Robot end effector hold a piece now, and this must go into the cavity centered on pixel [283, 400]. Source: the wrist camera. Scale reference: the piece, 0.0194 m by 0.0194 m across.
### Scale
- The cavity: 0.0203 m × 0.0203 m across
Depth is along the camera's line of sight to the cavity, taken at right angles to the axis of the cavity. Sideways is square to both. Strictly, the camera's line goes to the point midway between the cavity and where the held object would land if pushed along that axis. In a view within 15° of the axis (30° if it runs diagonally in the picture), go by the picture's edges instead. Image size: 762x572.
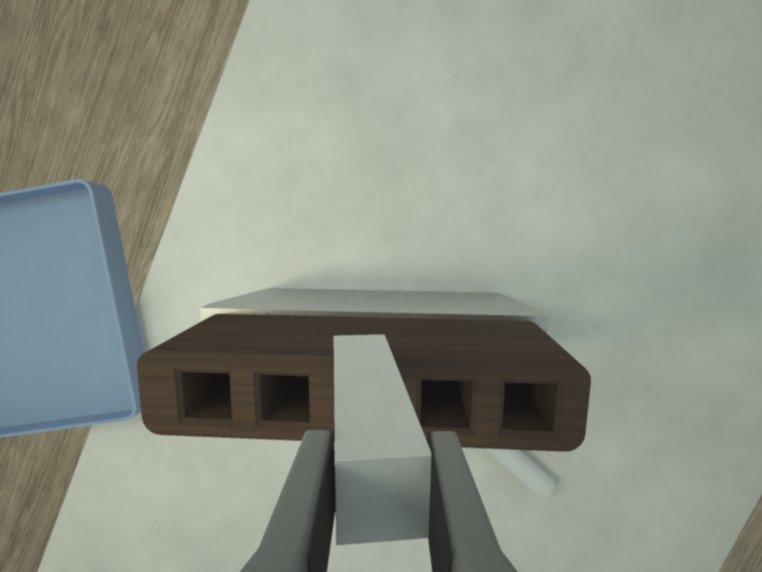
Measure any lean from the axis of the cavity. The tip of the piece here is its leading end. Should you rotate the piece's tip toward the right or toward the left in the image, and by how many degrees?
Toward the right, 9°

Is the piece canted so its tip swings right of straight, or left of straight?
Left

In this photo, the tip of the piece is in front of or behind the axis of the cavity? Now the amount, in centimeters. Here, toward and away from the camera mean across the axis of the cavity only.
in front, 3.10 cm

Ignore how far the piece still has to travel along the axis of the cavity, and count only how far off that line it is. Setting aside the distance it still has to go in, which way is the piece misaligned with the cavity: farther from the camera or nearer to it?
Nearer

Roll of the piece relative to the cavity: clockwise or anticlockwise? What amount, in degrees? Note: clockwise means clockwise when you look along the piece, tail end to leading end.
0°
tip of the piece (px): [359, 359]
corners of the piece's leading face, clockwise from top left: [333, 335], [384, 334], [383, 381], [334, 383]
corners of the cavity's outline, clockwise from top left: [257, 376], [307, 377], [308, 424], [260, 422]
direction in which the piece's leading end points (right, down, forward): [-0.11, -0.19, 0.98]
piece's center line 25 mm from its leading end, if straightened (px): [350, 385]
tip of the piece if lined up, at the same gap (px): [282, 402]
